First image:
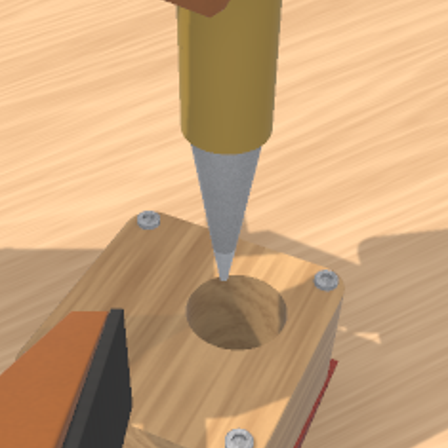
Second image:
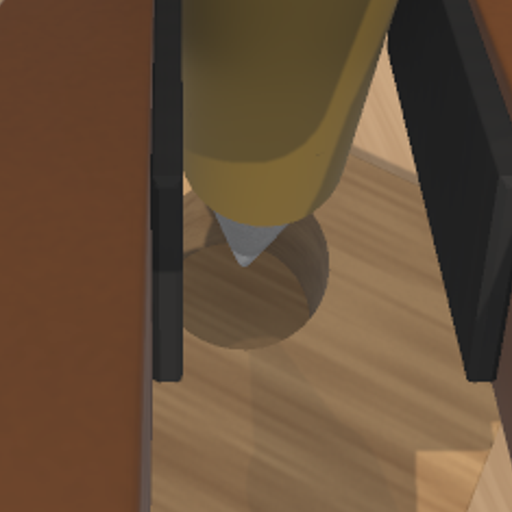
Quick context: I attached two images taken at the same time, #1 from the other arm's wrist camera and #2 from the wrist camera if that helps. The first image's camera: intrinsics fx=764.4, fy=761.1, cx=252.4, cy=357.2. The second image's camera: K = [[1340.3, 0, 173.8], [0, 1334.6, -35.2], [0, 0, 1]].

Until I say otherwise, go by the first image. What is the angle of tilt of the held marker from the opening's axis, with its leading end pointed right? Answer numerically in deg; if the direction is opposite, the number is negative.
0
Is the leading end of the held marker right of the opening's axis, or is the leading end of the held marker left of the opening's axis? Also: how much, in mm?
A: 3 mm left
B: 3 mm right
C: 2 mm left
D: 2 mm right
A
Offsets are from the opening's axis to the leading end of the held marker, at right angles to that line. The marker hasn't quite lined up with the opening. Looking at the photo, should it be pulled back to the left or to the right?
It should be pulled back to the right.
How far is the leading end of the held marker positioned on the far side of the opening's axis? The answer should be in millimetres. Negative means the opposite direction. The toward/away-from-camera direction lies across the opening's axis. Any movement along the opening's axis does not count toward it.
0
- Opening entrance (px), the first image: (236, 310)
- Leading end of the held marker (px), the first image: (223, 278)
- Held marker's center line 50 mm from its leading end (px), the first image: (227, 90)
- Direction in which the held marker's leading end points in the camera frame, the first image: [-0.04, 0.62, 0.78]
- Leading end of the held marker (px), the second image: (244, 260)
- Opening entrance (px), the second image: (240, 260)
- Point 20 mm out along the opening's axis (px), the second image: (246, 215)
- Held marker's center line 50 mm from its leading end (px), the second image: (266, 117)
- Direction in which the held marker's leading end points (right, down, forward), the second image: [0.00, 0.48, 0.88]
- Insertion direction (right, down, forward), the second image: [0.00, 0.49, 0.87]
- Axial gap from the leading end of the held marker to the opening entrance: 11 mm
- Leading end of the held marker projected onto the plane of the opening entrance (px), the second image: (240, 283)
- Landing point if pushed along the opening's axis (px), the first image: (222, 310)
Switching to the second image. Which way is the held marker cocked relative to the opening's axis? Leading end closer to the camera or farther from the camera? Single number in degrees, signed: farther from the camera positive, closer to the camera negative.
0
